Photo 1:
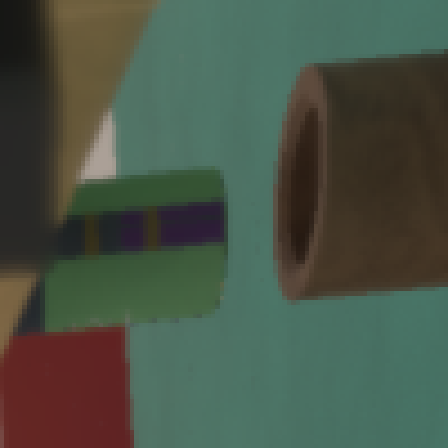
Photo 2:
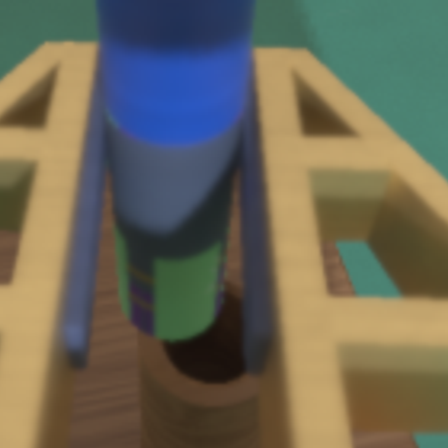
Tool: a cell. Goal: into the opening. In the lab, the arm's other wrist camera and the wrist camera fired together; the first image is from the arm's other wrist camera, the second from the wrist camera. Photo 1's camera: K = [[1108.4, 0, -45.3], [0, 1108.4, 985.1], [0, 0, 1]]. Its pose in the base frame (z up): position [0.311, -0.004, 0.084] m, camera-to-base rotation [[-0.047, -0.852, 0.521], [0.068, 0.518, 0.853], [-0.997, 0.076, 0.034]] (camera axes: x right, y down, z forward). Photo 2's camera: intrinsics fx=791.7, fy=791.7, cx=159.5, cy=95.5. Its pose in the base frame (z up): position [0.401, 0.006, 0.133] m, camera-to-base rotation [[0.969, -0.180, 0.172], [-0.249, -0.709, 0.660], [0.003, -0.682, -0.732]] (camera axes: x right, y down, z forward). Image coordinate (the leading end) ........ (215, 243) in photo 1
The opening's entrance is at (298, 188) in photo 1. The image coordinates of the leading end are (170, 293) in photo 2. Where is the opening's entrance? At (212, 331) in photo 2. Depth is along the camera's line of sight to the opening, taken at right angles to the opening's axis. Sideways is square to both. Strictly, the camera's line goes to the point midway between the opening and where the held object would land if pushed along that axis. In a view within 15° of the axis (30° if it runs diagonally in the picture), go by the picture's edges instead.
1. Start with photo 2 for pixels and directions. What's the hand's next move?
Shift the cell 5 mm right. Then slide it straight in.
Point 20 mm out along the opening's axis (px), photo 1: (62, 212)
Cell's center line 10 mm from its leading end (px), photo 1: (96, 255)
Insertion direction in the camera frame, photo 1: [1.00, -0.08, -0.03]
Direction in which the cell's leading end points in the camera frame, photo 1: [1.00, -0.08, -0.04]
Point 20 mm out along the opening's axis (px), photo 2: (223, 227)
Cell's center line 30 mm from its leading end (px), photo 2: (173, 90)
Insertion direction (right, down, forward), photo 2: [0.00, 0.68, 0.73]
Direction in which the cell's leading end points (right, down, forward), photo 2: [0.00, 0.68, 0.73]
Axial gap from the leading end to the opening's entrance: 7 mm
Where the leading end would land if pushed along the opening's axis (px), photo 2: (169, 327)
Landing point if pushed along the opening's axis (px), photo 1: (305, 234)
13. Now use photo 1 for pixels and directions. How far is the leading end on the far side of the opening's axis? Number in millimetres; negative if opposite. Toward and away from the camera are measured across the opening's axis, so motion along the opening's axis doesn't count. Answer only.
-3
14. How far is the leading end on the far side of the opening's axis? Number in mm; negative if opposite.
-3
